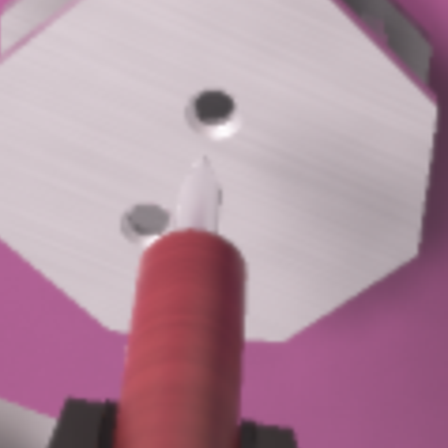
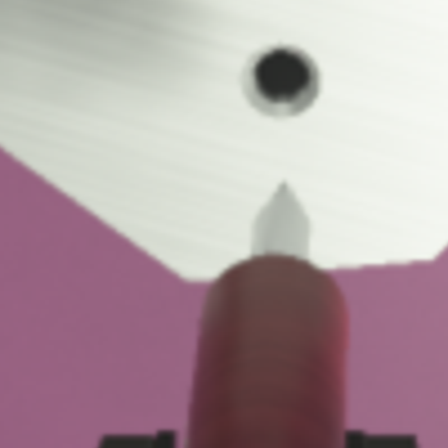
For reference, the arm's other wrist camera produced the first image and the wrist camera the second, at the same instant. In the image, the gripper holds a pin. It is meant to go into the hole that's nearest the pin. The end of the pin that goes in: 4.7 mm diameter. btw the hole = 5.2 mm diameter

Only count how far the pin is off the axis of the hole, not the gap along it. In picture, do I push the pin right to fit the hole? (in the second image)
No
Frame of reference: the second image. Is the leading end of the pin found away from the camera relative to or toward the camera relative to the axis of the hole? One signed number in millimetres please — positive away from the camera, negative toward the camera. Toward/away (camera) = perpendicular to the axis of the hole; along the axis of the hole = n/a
3.5
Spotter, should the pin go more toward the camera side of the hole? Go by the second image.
Yes
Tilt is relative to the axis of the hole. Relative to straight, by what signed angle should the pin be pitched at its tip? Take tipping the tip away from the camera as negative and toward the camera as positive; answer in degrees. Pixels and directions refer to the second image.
-3°
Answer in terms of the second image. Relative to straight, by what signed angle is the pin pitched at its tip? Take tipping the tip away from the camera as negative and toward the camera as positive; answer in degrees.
+3°
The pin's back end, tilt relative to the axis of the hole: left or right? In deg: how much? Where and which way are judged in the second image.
1° right
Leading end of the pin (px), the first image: (204, 157)
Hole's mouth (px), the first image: (214, 113)
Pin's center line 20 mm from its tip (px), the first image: (193, 266)
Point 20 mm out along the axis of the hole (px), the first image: (205, 218)
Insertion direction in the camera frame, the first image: [0.02, -0.52, 0.85]
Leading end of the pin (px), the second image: (285, 185)
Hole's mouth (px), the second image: (280, 81)
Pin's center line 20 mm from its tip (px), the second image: (275, 310)
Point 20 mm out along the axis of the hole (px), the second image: (269, 177)
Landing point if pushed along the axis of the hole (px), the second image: (292, 118)
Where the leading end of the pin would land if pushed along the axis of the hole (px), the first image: (210, 87)
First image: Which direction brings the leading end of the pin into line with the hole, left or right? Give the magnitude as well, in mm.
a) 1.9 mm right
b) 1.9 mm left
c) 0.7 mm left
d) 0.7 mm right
d
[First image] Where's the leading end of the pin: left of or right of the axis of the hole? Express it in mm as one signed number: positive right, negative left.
-0.7
